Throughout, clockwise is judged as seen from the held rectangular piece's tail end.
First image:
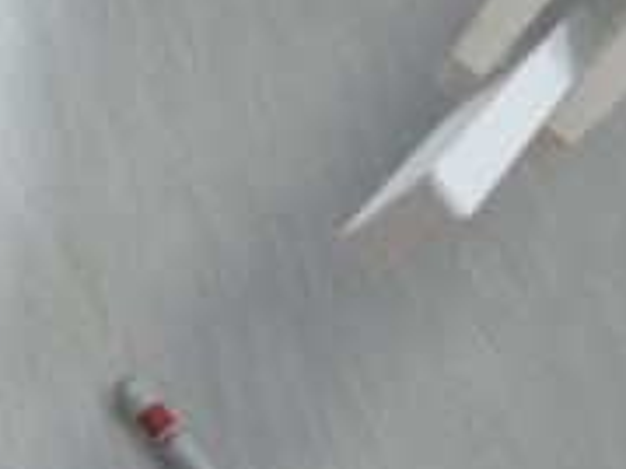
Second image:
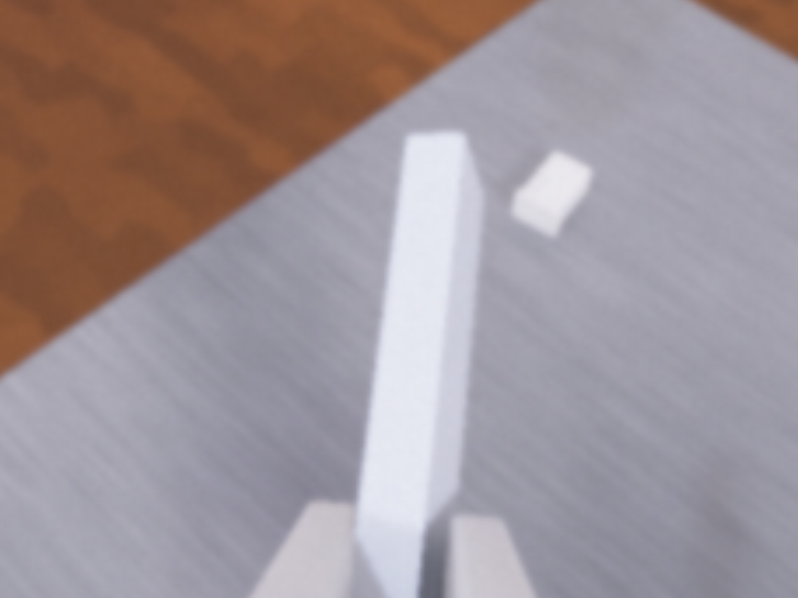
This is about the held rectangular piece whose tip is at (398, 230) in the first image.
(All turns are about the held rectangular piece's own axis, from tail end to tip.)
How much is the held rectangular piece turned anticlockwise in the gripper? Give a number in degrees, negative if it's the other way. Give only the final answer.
+15

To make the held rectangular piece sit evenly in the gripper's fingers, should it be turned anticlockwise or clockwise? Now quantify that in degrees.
clockwise, 15°
